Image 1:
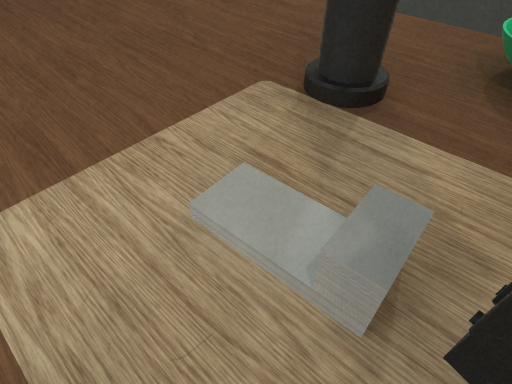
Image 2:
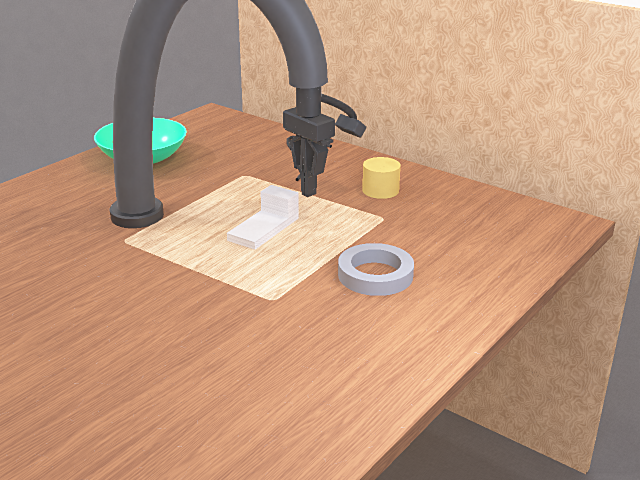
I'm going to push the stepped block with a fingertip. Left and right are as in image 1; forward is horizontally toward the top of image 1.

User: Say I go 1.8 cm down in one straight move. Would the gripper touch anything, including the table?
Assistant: No.
